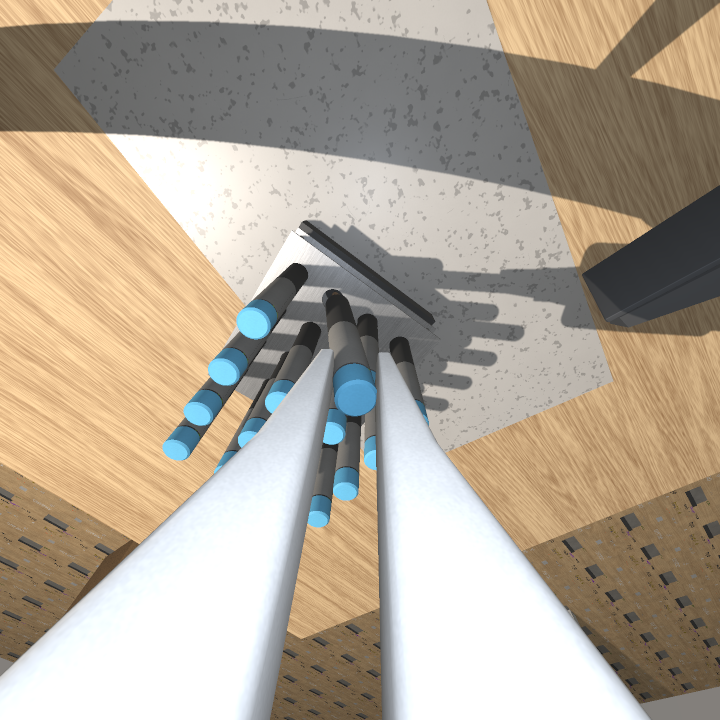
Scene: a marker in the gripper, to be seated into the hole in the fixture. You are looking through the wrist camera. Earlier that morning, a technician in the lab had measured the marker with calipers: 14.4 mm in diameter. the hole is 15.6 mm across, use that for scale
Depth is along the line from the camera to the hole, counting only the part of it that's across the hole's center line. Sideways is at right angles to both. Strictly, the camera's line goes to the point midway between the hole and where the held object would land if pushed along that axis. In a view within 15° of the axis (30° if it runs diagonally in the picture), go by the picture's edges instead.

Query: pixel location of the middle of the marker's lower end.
(334, 292)

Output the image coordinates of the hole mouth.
(333, 300)

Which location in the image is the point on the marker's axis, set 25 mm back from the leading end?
(336, 303)

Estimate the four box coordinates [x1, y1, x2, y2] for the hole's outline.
[321, 289, 344, 310]

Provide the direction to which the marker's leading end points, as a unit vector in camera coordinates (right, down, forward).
[-0.12, -0.46, 0.88]

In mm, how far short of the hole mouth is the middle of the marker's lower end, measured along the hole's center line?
3.7 mm

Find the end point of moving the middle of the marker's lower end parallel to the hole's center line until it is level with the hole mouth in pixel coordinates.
(335, 290)

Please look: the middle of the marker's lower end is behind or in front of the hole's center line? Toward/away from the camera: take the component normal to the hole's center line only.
in front
